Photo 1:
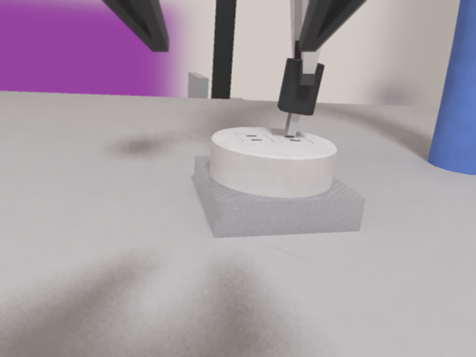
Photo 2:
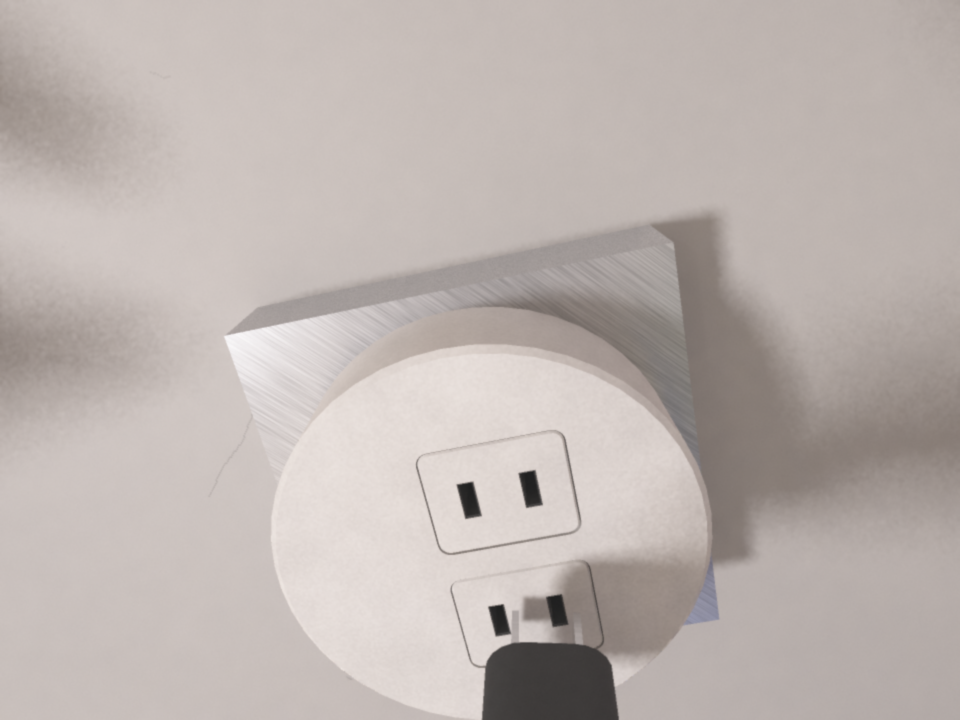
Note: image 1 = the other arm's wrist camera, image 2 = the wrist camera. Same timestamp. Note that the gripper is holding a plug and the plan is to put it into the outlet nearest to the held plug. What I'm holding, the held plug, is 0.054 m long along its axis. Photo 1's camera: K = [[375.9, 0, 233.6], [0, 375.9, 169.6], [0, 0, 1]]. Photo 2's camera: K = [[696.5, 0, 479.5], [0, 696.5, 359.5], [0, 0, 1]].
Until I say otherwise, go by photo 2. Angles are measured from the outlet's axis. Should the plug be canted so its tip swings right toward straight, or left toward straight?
Left
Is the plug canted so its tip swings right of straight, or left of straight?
Right
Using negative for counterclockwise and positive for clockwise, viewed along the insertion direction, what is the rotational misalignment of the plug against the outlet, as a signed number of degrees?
+11°
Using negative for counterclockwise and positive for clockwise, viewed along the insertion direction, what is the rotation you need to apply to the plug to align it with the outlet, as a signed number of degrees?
-11°
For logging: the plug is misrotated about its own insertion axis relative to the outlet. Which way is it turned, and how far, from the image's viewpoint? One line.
clockwise 11 degrees
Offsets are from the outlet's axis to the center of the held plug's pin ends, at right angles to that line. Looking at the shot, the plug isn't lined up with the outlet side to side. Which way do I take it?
Left
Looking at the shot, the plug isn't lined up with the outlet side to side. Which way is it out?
Right
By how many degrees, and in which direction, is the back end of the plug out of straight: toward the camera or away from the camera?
5°, away from the camera
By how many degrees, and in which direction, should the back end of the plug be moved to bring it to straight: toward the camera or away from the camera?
5°, toward the camera
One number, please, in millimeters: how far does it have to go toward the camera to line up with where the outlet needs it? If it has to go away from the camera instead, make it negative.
-1.2 mm
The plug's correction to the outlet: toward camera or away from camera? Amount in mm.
Away from camera, 1.2 mm.
